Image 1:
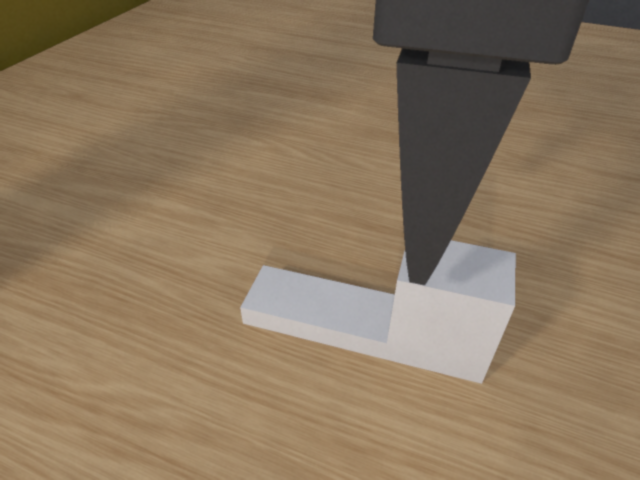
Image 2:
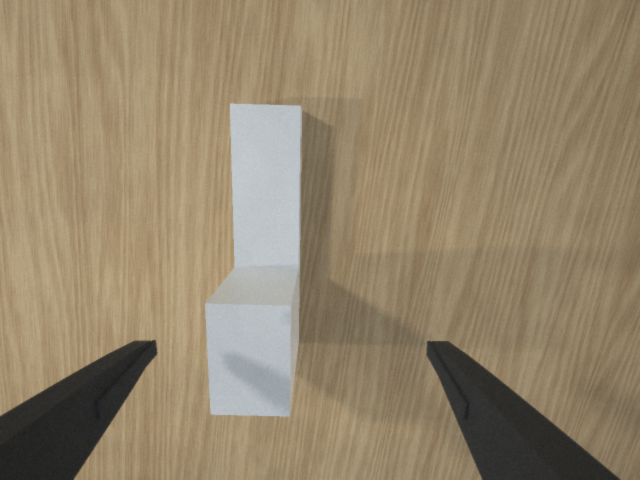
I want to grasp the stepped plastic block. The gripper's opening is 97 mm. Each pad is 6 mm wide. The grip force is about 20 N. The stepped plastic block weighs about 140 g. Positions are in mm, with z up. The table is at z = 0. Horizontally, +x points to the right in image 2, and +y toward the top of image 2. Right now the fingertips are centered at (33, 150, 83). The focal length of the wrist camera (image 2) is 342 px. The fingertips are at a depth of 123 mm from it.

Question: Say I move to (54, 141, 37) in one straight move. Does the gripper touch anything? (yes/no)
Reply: yes

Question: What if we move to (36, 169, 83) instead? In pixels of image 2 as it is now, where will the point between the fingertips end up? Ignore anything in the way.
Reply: (298, 298)

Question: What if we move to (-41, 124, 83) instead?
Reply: (95, 410)

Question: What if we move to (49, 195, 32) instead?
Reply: (330, 206)

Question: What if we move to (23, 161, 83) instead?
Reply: (261, 320)

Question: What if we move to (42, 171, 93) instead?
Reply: (315, 304)

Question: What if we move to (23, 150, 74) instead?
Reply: (265, 334)

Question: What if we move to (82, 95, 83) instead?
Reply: (417, 473)

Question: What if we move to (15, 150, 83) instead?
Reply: (240, 347)
